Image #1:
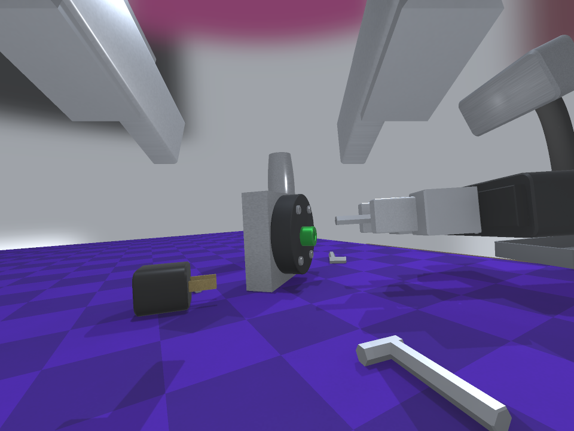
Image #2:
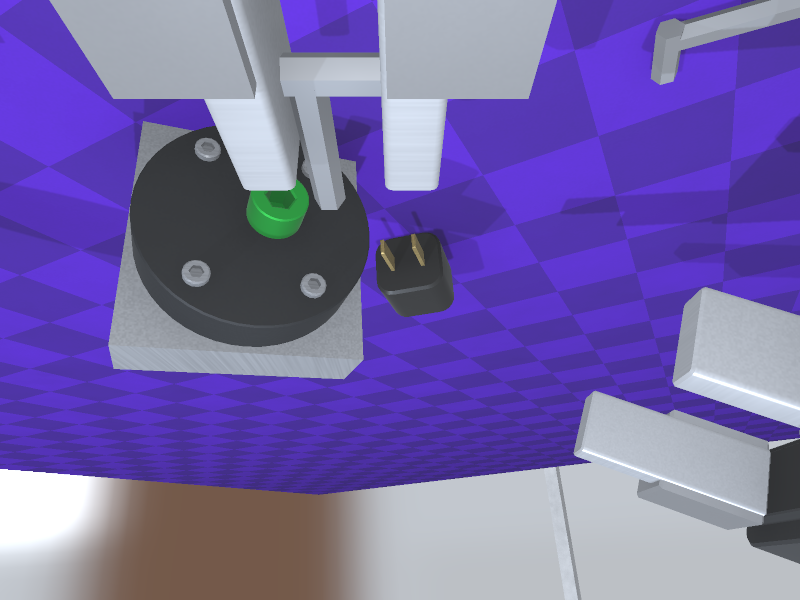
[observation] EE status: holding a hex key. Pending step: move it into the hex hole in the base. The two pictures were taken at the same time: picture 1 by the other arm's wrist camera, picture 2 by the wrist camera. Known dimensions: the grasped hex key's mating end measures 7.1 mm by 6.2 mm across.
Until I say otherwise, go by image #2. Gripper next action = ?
Tilt the hex key's tail end 20 deg to the right and 7 deg away from the viewer, pivoting on its tip. Twist it 3 deg anticlockwise, as seen from its tail end. Shift the hex key 0.0113 m to the left and 0.0086 m away from the viewer. Then guide it straight in.
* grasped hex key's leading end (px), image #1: (335, 220)
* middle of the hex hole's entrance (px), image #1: (314, 236)
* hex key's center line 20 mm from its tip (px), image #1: (363, 219)
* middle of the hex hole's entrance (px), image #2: (280, 195)
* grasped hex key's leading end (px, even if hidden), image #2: (330, 199)
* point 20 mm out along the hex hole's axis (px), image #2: (296, 147)
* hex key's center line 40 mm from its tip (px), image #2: (302, 64)
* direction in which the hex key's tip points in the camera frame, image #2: [0.00, 0.39, 0.92]
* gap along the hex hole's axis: 0.0183 m
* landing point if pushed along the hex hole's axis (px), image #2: (312, 238)
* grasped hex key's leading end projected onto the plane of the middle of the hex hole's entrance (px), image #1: (311, 221)
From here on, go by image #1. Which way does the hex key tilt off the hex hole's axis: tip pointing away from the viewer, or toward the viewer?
toward
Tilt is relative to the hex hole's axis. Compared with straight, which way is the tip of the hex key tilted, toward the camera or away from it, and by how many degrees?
Toward the camera, 21°
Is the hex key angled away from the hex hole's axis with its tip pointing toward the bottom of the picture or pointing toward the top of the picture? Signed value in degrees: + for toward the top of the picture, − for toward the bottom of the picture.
-2
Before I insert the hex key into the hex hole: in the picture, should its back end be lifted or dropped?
Dropped
